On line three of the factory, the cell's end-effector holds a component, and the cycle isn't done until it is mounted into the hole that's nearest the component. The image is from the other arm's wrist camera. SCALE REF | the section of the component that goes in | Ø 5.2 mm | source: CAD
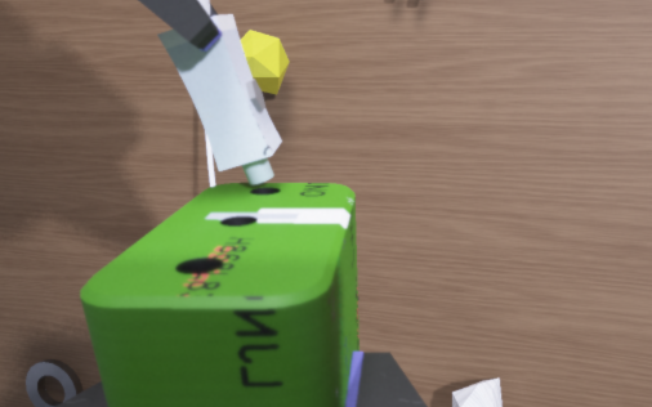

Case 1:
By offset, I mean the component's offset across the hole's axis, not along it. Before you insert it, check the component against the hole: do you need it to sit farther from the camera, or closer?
Closer

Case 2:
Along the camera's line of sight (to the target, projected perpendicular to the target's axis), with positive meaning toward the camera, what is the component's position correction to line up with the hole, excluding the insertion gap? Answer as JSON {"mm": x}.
{"mm": 2.2}

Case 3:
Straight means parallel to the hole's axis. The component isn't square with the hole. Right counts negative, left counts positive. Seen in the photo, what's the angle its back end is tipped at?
16.8°
